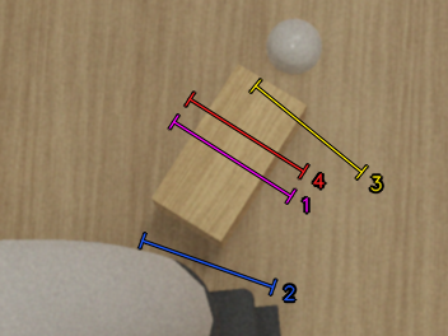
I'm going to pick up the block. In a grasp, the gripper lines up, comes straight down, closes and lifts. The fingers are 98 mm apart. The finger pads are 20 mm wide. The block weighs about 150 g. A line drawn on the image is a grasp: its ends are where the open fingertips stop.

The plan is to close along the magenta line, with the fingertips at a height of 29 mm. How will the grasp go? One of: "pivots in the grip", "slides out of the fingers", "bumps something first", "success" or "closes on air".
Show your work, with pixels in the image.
Open fingertips: (174, 121) and (290, 196)
Way in: clear.
The fingers overlap it by 10 mm from their tips.
Width at the pads: 56 mm
Once gripped, the pads press on it head-on.
Weight: about 150 g
Center of mass: (230, 157), 2 mm horizontally from the middle of where it's gripped
The pads can hold that.
Answer: success
